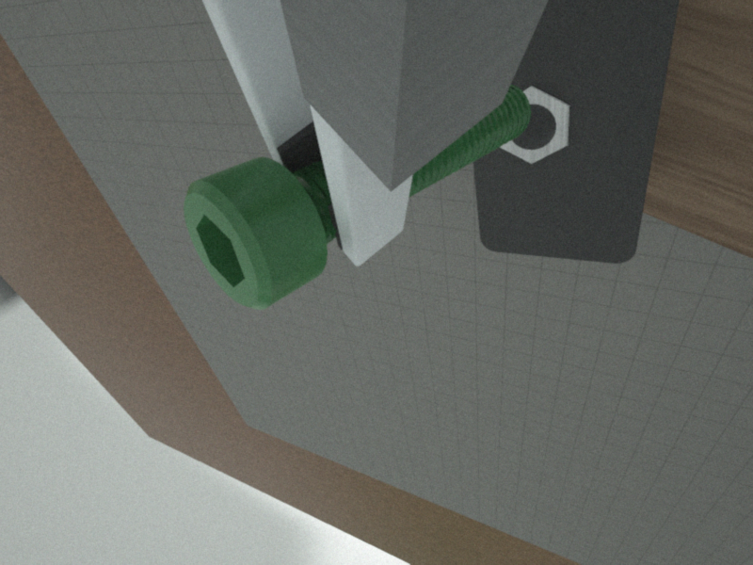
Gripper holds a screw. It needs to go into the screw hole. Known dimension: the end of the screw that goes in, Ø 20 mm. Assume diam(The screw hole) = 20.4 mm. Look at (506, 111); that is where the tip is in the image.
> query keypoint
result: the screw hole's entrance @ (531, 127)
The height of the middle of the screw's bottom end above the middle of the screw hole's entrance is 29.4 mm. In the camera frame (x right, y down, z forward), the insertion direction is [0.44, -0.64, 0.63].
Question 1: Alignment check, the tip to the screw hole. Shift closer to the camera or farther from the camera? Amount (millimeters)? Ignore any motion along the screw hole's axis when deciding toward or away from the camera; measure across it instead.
Farther, 15.0 mm
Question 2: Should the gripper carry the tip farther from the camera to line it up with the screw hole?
Yes
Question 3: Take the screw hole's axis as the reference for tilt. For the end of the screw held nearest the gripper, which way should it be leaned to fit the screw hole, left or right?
right
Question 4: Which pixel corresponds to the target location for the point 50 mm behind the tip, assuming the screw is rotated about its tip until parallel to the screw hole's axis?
(463, 178)
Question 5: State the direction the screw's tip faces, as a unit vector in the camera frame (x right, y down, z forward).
[0.68, -0.47, 0.56]
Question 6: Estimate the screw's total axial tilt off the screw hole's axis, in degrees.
17 degrees
